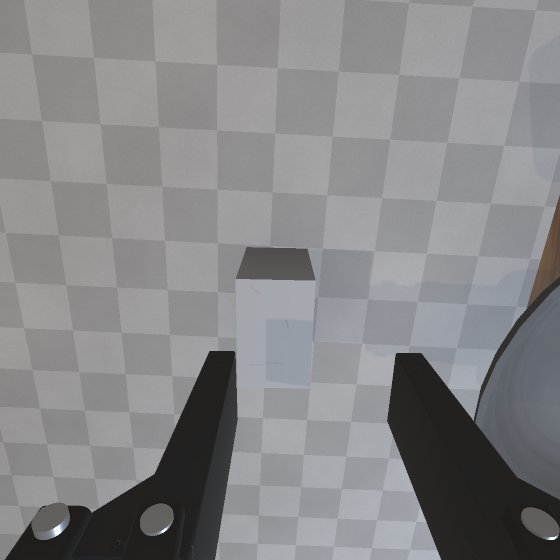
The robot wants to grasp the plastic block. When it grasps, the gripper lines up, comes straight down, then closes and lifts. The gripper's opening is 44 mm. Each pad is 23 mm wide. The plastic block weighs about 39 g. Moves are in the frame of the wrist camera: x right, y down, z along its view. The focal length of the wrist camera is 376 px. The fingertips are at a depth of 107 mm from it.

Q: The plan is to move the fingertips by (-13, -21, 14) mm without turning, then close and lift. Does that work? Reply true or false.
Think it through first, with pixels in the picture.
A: Open fingertips: (202, 310) and (339, 311)
Their height above the table: 44 mm
Way in: clear.
Between the pads: nothing. They close 3 mm short of it.
Answer: false
